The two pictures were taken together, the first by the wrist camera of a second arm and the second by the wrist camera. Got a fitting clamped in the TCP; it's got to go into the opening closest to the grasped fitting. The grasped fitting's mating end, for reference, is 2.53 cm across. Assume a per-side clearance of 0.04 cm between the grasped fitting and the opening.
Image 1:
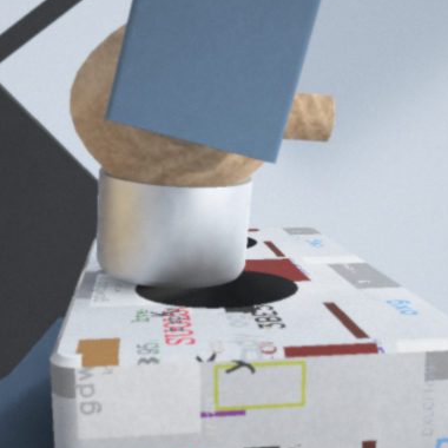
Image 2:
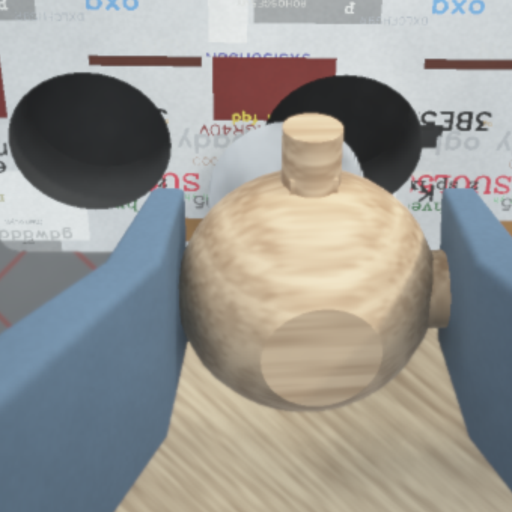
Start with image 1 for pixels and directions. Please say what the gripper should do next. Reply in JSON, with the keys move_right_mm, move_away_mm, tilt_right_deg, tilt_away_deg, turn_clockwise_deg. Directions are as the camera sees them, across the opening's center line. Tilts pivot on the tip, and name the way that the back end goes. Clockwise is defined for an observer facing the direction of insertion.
{"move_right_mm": 7.5, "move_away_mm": -8.5, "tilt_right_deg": -5, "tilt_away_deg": 4, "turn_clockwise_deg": 0}
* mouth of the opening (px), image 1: (216, 286)
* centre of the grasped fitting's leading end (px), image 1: (170, 265)
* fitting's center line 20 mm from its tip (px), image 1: (177, 149)
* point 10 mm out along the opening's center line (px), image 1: (216, 225)
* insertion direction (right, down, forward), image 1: [0.01, 0.98, 0.17]
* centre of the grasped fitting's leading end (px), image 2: (285, 187)
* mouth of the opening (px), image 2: (342, 146)
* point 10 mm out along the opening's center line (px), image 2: (347, 181)
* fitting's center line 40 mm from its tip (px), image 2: (321, 356)
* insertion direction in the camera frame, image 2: [-0.01, -0.46, 0.89]
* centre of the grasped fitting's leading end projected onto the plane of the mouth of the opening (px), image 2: (285, 181)
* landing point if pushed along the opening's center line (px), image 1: (171, 275)
